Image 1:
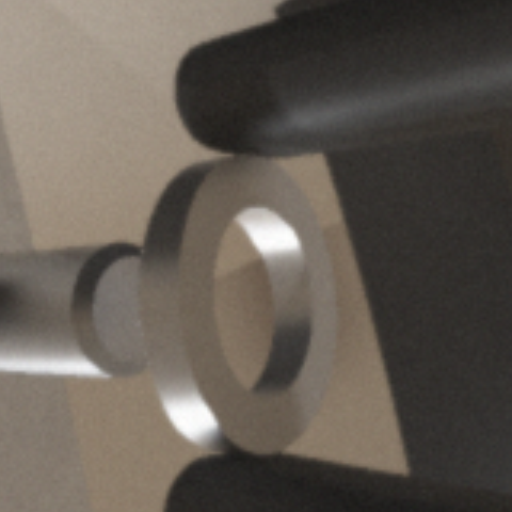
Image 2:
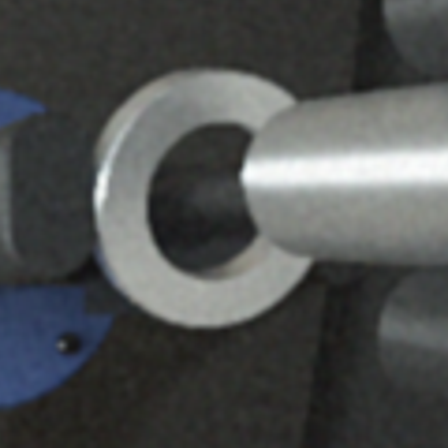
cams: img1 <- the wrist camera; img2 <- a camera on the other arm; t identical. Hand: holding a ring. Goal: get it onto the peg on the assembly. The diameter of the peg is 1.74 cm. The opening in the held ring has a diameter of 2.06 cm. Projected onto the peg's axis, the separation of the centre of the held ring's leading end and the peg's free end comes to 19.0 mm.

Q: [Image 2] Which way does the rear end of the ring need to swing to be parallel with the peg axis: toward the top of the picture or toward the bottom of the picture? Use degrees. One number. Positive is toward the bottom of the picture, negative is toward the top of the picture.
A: +10
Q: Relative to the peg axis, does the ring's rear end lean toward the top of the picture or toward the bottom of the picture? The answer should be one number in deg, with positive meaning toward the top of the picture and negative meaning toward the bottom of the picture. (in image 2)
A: +10
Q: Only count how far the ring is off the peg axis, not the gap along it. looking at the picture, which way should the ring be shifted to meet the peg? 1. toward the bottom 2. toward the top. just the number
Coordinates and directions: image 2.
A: 2
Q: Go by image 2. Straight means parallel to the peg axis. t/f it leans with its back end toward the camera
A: false
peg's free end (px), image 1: (134, 309)
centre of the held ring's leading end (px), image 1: (226, 306)
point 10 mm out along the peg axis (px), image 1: (187, 308)
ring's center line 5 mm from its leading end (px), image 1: (263, 302)
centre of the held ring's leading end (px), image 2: (220, 202)
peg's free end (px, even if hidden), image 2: (302, 180)
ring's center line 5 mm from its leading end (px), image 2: (204, 195)
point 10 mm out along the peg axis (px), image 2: (257, 181)
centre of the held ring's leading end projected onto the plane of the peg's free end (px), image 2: (302, 201)
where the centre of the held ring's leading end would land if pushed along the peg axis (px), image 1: (120, 308)
